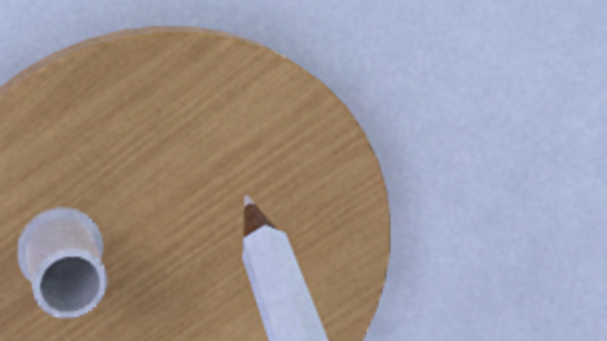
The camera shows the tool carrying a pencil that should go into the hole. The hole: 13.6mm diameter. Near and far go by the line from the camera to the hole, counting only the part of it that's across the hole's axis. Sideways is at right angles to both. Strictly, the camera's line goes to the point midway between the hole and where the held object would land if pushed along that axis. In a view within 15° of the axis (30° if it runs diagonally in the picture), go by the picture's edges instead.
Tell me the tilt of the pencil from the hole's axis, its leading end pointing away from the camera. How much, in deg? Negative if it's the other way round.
-5

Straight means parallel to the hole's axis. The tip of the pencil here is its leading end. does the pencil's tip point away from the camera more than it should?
no

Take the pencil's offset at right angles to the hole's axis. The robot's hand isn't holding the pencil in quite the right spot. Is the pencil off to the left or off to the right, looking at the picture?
It's off to the right.

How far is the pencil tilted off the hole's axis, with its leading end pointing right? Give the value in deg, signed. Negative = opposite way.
7

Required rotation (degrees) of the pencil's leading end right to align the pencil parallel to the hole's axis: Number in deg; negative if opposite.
-7

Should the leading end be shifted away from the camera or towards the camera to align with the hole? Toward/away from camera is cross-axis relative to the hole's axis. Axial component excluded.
Away

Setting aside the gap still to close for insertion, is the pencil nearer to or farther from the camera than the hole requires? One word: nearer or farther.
nearer

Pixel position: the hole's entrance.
(69, 284)

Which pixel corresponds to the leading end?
(246, 197)

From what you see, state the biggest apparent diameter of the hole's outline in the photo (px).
61

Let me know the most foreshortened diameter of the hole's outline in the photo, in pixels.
54

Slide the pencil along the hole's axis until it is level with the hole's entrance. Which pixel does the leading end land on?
(235, 183)

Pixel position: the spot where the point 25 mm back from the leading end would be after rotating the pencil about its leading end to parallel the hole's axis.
(280, 239)
